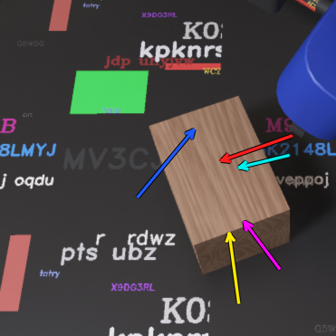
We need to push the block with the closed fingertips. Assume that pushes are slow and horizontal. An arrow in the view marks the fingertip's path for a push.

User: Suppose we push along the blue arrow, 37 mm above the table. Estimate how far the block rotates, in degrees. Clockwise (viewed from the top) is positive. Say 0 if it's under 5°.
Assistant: 39
